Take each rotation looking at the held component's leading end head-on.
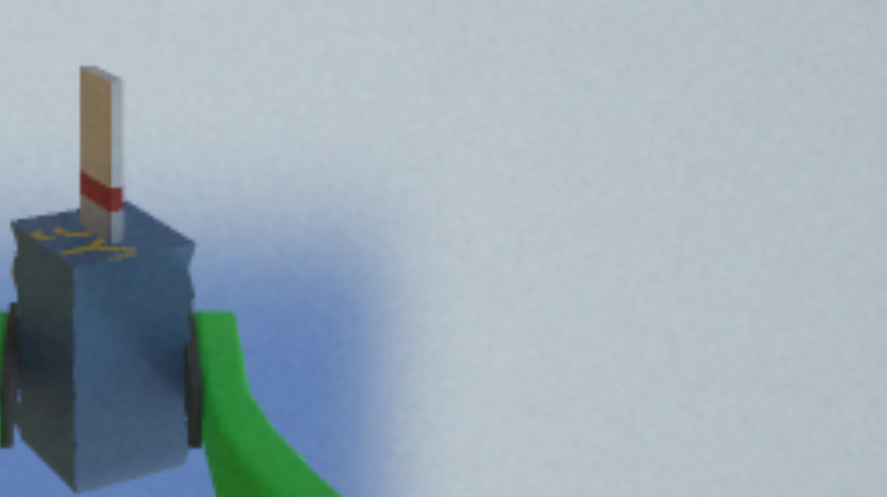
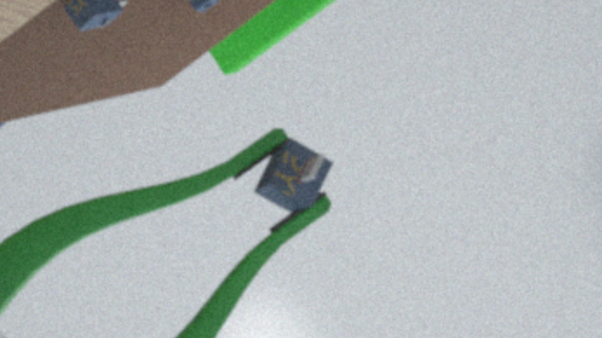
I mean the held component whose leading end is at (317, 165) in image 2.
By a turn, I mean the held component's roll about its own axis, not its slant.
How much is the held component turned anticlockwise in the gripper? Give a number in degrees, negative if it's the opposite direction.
28
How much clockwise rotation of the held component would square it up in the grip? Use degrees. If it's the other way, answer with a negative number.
28
